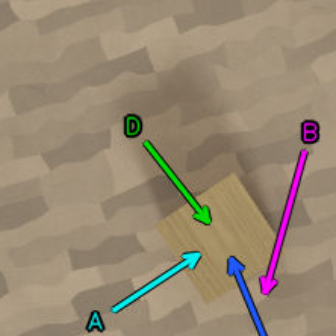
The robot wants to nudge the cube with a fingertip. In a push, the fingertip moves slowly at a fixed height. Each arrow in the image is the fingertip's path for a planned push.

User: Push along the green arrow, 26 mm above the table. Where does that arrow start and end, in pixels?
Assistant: From [146, 143] to [207, 221]

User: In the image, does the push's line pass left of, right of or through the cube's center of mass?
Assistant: Through it

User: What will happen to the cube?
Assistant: It slides along with almost no turn.
